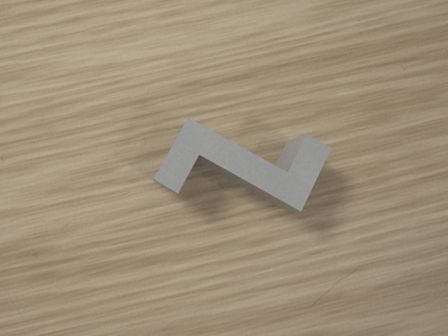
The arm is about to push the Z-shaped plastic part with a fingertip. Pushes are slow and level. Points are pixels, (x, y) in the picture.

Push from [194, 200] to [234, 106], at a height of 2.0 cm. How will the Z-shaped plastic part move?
It slides, and turns clockwise by about 45° (seen from above).
